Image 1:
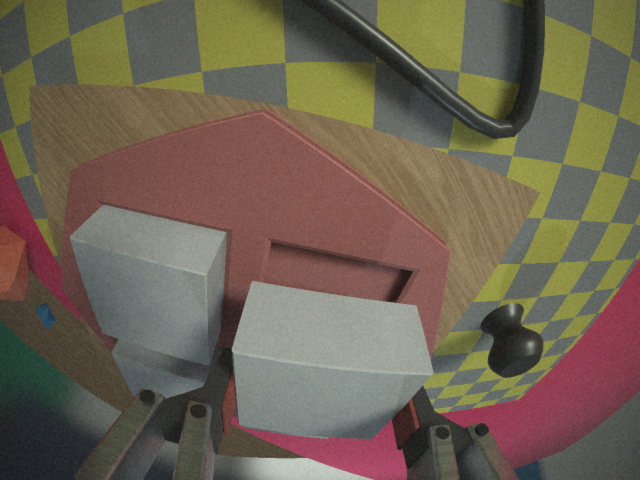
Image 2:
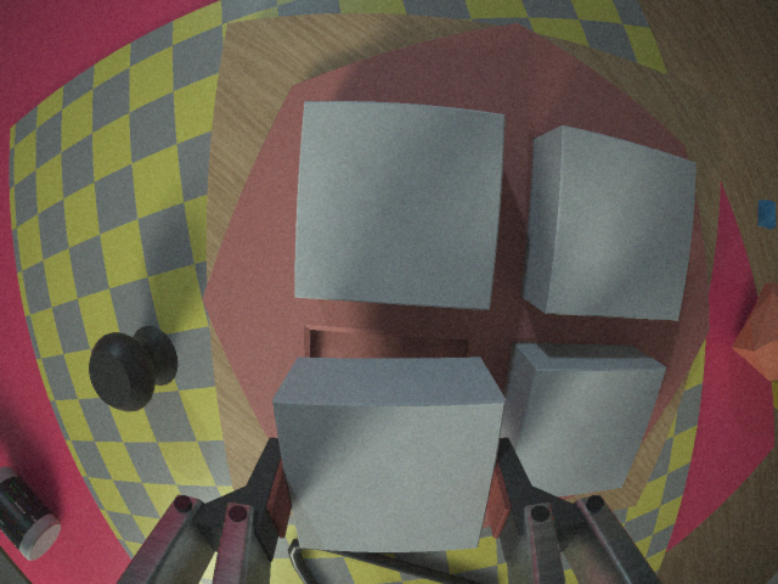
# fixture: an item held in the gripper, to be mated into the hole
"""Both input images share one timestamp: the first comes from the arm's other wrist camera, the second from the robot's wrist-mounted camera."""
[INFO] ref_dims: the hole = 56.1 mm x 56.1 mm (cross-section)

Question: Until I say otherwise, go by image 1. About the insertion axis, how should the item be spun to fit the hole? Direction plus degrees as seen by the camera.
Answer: CW 4°

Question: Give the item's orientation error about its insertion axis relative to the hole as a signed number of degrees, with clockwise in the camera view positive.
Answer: -4°

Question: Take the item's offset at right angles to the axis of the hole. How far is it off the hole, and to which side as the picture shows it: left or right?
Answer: 1.9 mm to the left
